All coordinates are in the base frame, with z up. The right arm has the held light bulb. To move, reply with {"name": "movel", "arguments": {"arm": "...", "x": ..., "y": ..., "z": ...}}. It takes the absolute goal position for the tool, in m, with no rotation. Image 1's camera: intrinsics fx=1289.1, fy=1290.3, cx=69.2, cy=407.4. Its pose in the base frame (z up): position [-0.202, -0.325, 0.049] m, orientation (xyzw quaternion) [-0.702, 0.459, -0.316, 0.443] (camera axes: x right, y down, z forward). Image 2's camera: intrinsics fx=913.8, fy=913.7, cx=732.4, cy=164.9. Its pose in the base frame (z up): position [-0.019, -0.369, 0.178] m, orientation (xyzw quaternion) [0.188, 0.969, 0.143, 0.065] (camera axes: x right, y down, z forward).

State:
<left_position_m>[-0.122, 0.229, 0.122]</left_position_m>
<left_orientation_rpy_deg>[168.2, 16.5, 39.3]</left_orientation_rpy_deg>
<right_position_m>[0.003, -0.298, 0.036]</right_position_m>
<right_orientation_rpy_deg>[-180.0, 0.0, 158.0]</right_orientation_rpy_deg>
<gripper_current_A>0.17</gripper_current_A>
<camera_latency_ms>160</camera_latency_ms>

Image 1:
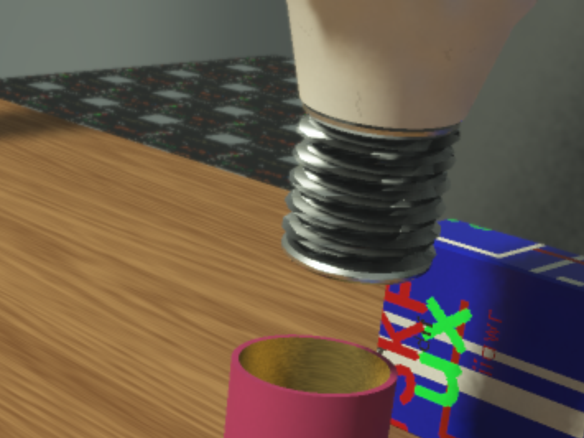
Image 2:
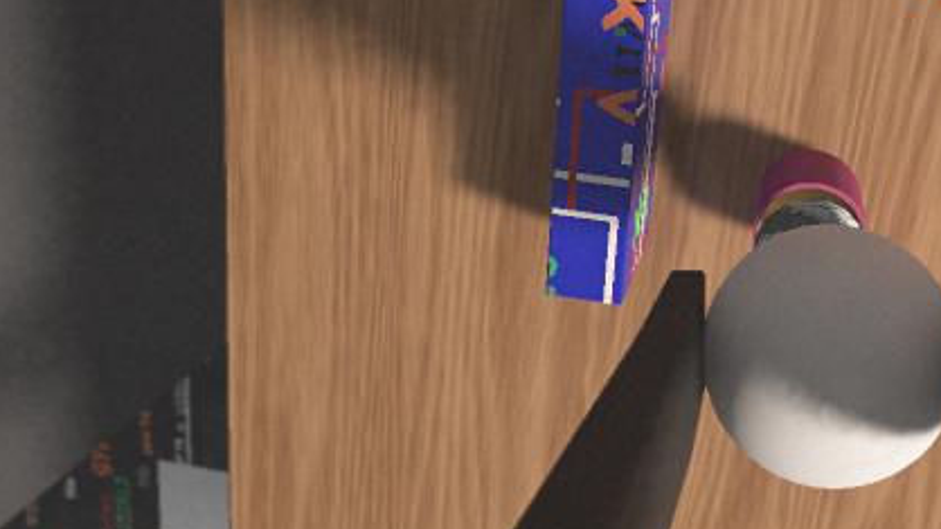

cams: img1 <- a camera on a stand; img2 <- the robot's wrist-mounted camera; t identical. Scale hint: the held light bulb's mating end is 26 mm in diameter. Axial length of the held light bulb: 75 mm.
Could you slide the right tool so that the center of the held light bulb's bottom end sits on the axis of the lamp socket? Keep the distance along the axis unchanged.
{"name": "movel", "arguments": {"arm": "right", "x": 0.004, "y": -0.293, "z": 0.036}}
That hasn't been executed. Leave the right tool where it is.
{"name": "movel", "arguments": {"arm": "right", "x": 0.003, "y": -0.298, "z": 0.036}}
